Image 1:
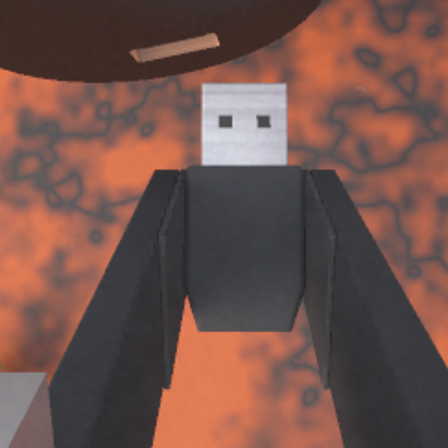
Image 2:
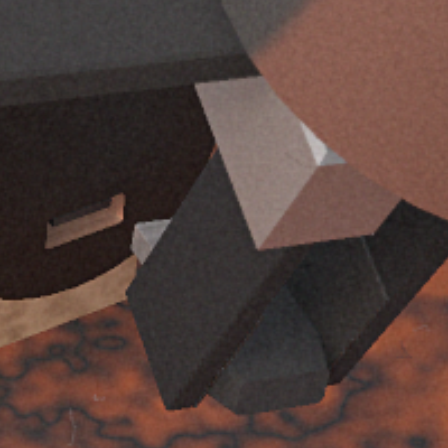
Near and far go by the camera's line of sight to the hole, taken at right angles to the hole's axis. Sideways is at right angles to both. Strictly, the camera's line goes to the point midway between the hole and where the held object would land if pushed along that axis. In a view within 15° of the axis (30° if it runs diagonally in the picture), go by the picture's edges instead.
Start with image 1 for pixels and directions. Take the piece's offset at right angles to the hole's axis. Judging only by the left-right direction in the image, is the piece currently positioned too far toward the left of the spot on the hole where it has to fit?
No
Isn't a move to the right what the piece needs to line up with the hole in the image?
No
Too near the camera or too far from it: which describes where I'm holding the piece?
Too near the camera.
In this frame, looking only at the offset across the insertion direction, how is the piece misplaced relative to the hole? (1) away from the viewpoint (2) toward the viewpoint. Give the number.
2
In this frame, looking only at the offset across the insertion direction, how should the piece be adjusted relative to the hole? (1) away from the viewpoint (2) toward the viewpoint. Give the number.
1
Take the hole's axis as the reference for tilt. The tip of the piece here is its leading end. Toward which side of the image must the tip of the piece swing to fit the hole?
Left
